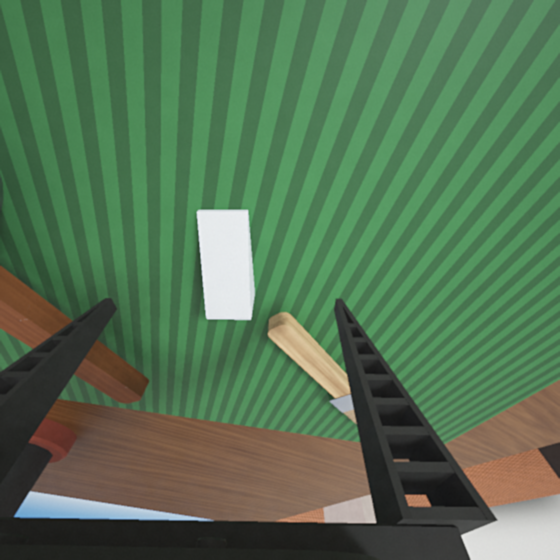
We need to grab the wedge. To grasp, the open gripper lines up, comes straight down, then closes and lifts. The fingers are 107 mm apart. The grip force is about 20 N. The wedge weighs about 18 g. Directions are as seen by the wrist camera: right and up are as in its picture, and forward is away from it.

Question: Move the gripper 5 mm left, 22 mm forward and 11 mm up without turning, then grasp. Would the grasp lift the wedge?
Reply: Yes

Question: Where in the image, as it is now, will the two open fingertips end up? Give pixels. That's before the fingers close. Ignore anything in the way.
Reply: (130, 280) and (316, 280)

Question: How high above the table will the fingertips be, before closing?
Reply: 13 mm

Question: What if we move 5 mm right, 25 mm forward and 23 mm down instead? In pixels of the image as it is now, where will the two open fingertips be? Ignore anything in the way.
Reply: (150, 338) and (333, 339)
